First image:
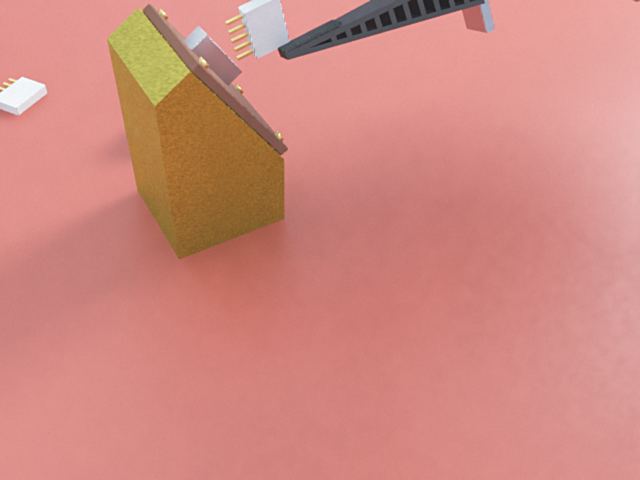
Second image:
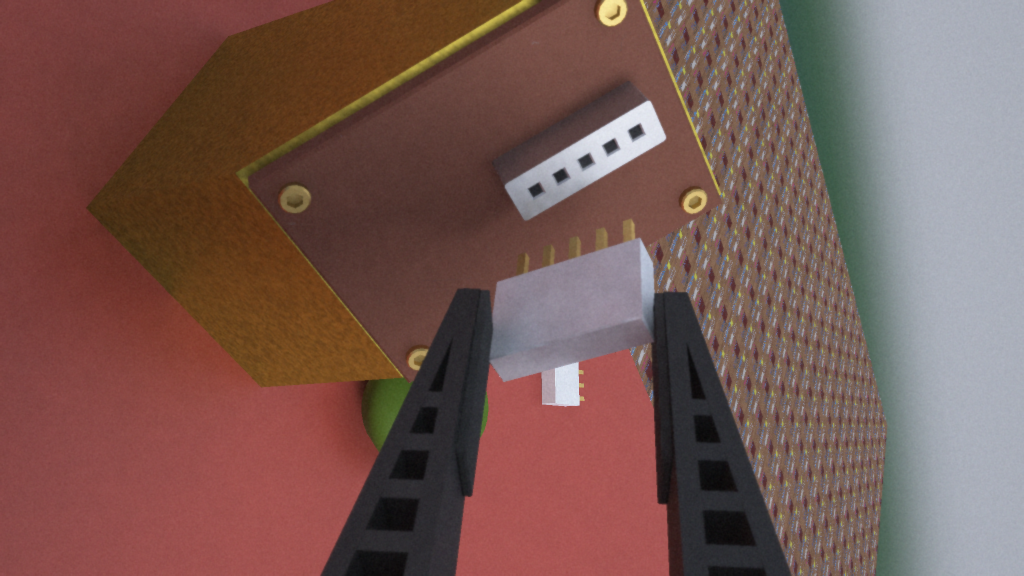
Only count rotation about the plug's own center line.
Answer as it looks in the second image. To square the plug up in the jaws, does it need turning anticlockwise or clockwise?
clockwise
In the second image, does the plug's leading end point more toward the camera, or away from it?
away
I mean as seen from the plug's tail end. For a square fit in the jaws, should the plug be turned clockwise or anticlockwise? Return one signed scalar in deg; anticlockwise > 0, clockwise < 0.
-23
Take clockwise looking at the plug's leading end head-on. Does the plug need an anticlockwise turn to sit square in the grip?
yes
